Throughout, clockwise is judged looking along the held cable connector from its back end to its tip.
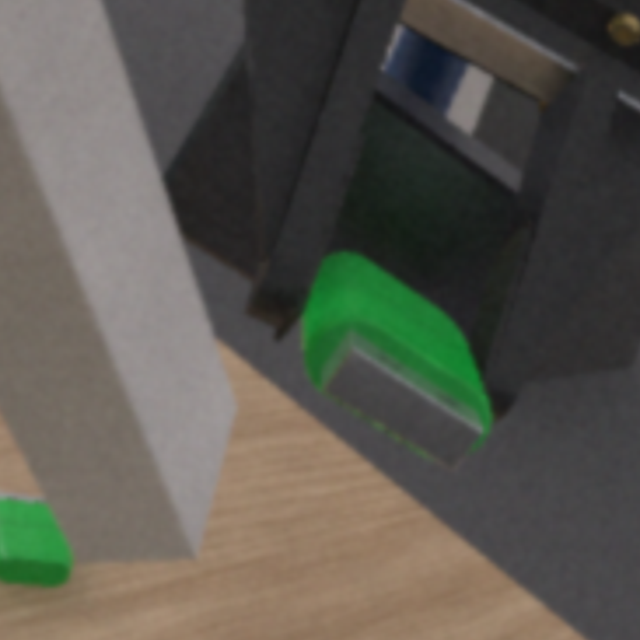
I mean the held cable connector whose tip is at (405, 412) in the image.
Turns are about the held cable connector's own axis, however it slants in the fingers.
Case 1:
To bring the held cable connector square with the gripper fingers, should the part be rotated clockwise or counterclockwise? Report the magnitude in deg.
10° clockwise
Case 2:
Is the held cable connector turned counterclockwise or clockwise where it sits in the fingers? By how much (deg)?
10° counterclockwise
